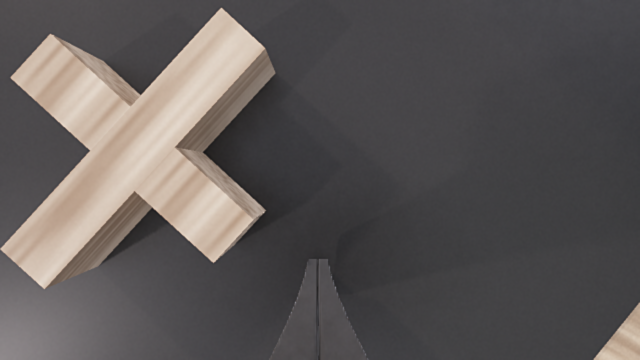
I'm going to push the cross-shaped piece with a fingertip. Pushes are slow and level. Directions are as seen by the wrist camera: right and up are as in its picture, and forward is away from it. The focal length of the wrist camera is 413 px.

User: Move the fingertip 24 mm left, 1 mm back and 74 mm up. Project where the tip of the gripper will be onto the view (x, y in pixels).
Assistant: (238, 37)

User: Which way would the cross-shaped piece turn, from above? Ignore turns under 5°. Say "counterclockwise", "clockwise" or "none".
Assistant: counterclockwise
